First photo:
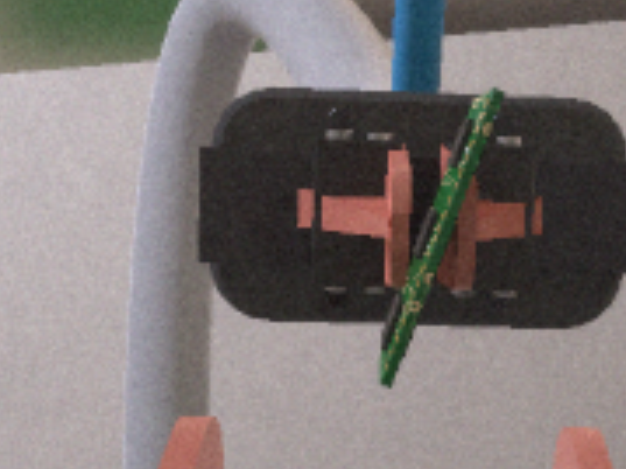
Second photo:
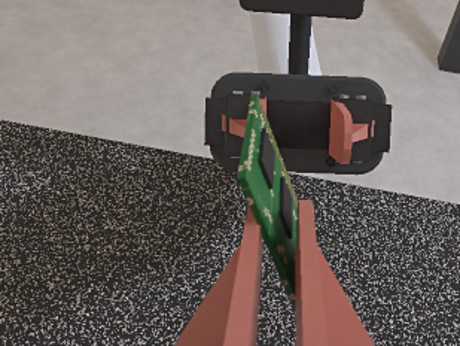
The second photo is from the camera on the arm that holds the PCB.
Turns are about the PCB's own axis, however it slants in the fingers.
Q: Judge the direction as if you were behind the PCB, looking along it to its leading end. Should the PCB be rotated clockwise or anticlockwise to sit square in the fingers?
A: clockwise
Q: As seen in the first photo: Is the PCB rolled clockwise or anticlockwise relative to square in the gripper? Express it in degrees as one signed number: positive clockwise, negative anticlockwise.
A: 19
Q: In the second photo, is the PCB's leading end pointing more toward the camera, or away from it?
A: away
